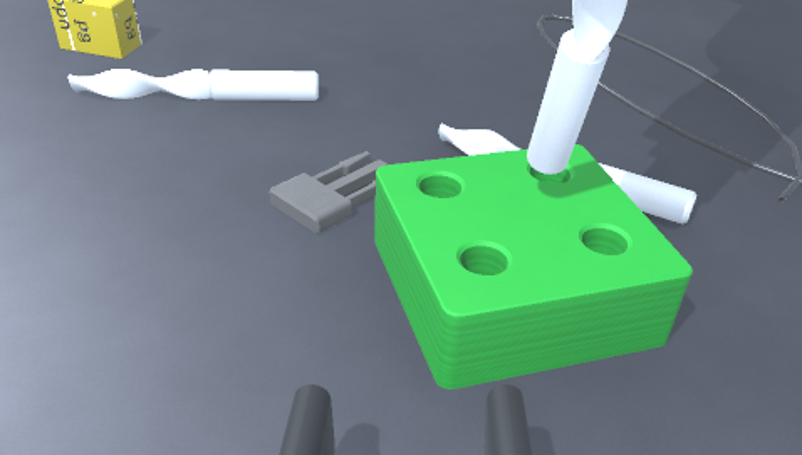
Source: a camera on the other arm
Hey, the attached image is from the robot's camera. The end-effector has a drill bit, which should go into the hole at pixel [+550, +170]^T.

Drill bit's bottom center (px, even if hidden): (546, 160)
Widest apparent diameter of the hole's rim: 41 px
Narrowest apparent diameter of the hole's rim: 21 px
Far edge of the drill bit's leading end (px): (549, 147)
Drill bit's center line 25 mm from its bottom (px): (566, 99)
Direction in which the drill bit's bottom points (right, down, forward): [-0.09, 0.48, 0.87]
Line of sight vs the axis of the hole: 59°
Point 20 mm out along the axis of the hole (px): (561, 113)
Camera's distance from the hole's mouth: 25.2 cm
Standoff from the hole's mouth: 14.3 mm
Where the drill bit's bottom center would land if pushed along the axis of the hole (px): (539, 200)
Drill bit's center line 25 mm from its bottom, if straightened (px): (561, 79)

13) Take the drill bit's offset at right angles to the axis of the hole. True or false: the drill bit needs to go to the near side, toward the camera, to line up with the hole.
False

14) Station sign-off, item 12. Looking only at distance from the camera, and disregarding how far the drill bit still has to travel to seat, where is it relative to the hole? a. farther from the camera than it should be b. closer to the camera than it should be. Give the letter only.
b

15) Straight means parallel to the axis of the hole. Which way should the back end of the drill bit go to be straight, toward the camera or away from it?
Away from the camera, by 20°.

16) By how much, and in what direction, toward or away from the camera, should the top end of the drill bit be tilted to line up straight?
20° away from the camera

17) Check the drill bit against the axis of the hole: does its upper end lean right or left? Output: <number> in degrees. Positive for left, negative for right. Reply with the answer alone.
-5

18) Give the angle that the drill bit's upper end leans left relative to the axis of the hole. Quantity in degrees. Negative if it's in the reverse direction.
-5
